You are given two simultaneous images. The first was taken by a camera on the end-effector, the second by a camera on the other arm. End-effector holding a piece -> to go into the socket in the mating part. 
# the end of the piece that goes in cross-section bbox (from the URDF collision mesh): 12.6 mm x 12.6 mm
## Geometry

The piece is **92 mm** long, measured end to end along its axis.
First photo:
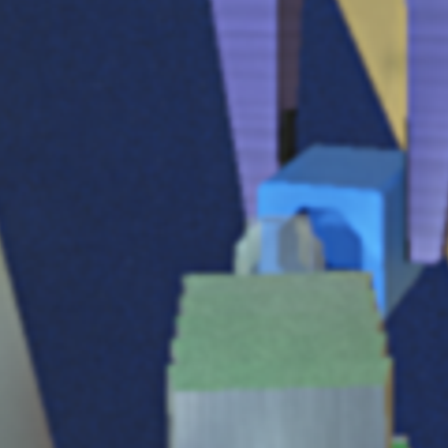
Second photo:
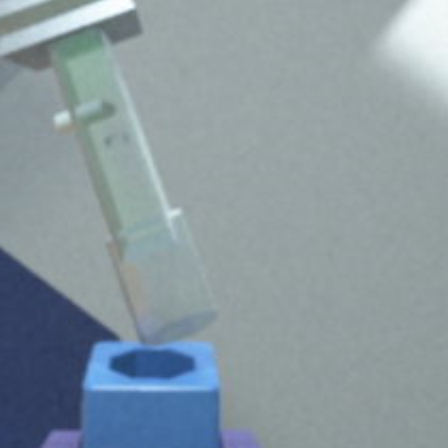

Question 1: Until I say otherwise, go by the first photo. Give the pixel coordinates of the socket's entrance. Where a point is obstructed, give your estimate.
(319, 253)
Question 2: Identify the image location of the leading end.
(280, 259)
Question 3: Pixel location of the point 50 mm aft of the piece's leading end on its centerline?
(281, 428)
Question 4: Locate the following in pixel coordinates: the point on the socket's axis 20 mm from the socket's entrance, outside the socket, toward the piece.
(272, 299)
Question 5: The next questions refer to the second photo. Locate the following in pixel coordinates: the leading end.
(180, 328)
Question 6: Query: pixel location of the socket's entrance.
(152, 362)
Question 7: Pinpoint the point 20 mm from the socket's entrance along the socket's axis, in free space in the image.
(153, 231)
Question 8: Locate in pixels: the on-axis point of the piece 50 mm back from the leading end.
(77, 33)
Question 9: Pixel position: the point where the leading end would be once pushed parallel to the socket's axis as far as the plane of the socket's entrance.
(179, 363)
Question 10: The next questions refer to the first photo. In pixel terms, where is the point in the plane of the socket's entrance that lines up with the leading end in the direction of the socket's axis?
(292, 248)
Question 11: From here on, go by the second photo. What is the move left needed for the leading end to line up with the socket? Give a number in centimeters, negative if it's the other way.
0.44
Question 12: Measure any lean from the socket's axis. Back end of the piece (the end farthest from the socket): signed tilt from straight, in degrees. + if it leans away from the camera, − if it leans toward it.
2°
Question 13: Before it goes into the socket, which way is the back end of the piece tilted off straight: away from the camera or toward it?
The back end is tilted 2° away from the camera.
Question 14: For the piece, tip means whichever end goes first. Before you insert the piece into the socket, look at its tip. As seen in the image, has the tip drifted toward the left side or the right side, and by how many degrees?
The right side, 21 degrees
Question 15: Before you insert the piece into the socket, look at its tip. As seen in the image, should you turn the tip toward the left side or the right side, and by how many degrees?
The left side, 21 degrees
